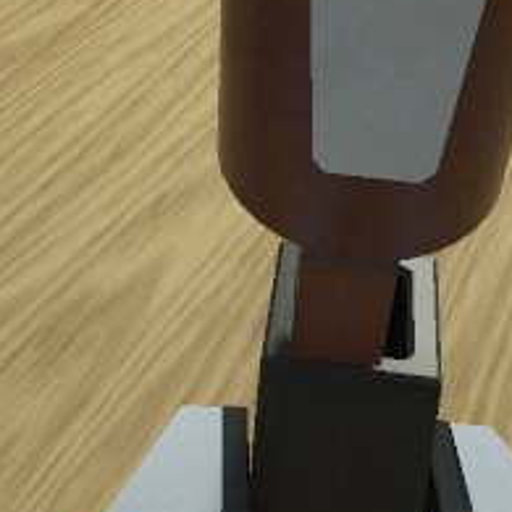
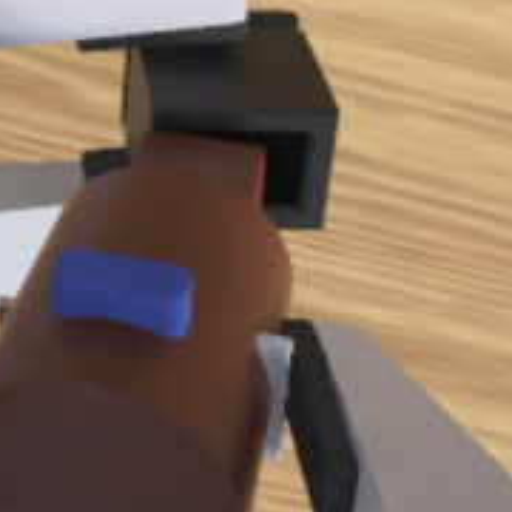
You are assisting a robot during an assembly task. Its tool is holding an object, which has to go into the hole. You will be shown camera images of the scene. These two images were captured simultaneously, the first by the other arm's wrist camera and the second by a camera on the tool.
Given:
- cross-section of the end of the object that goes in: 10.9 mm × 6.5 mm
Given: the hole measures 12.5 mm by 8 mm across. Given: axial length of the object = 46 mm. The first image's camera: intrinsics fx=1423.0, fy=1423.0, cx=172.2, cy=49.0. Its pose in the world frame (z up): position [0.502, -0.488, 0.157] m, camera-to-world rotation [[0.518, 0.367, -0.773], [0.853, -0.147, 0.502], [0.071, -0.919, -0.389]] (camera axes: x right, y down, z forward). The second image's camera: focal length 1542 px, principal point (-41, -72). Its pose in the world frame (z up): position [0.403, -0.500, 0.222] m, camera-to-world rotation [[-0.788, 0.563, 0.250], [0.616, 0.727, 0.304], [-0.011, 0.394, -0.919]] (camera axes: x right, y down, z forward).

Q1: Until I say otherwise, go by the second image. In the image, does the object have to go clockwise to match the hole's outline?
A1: Yes.

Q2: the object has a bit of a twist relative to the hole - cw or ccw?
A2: ccw

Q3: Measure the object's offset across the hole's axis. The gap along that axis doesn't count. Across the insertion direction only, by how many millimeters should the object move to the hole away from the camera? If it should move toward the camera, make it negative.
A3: +2.6 mm

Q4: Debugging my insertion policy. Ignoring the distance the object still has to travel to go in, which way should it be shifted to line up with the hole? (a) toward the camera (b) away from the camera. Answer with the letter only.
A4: b

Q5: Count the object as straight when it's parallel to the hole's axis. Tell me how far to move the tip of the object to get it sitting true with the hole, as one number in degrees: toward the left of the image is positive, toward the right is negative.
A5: 17°

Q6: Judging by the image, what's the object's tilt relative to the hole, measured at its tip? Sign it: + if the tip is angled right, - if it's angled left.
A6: 17°

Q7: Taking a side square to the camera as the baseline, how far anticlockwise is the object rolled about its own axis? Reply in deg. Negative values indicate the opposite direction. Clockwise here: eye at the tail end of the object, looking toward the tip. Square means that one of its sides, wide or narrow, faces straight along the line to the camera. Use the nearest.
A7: 14

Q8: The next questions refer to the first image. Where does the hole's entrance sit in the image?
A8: (354, 304)

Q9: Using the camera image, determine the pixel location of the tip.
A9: (337, 306)

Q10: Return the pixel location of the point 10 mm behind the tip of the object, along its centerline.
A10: (350, 214)

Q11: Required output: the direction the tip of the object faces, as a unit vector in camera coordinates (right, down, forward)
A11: [-0.02, 0.76, 0.65]

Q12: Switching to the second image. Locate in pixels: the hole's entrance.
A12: (239, 171)

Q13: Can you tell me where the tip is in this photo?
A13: (204, 167)

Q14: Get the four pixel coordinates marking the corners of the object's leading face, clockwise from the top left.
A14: (150, 130), (263, 146), (258, 205), (147, 187)

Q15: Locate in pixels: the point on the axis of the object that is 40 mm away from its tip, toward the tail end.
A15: (104, 452)

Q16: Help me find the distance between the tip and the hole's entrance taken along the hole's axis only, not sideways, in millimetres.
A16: 1.9 mm

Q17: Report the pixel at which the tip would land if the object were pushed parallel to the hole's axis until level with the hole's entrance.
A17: (201, 156)

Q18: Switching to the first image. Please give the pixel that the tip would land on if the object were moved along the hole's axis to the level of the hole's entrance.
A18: (334, 327)
